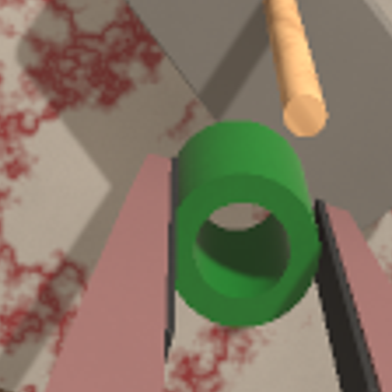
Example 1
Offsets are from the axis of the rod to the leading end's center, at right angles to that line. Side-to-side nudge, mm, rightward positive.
12 mm

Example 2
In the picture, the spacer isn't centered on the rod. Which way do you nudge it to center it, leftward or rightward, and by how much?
Rightward, 12 mm
